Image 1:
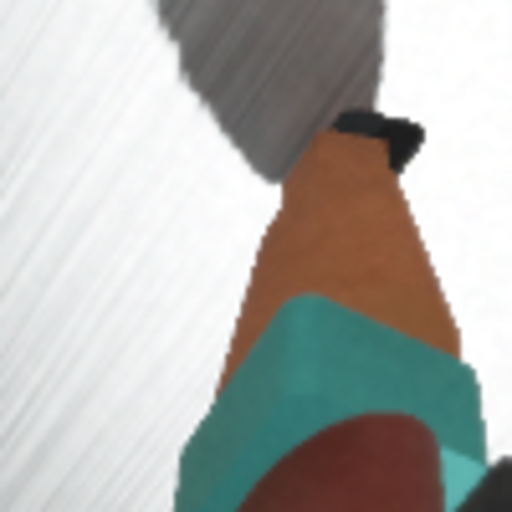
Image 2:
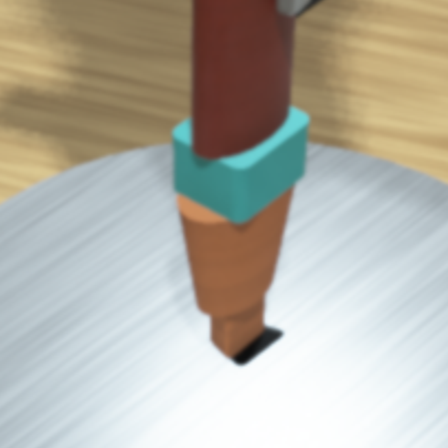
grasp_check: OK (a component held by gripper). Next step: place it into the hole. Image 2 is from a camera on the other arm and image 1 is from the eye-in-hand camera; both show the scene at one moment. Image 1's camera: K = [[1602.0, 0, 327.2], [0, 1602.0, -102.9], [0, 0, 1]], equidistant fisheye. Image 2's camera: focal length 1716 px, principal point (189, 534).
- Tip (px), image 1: (328, 173)
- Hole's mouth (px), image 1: (358, 163)
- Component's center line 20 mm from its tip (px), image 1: (327, 321)
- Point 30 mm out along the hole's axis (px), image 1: (364, 399)
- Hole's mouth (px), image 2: (248, 341)
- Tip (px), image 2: (233, 337)
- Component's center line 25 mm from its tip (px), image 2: (238, 212)
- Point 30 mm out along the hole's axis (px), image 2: (254, 189)
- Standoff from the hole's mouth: 1 mm
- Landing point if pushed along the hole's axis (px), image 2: (233, 341)
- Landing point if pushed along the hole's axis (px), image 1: (328, 168)

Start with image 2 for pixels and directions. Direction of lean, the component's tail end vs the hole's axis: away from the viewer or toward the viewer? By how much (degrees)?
0 degrees

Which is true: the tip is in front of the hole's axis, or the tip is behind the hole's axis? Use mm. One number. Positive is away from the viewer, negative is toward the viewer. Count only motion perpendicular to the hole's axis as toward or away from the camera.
0

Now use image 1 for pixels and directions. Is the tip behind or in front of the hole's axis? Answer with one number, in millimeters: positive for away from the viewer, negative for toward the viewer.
0
